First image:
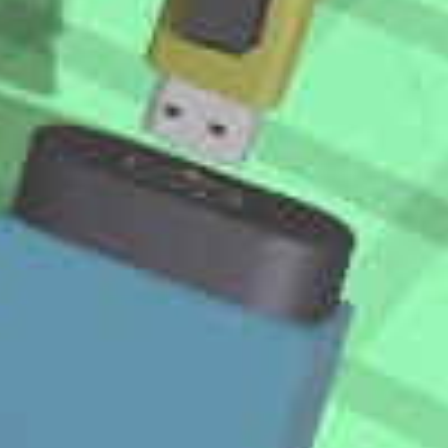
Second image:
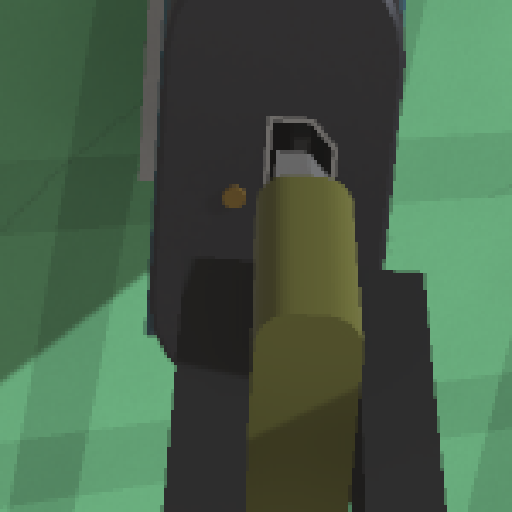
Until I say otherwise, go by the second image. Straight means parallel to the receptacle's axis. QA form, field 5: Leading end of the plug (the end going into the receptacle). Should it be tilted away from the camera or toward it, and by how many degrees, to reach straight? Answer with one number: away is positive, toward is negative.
-2°
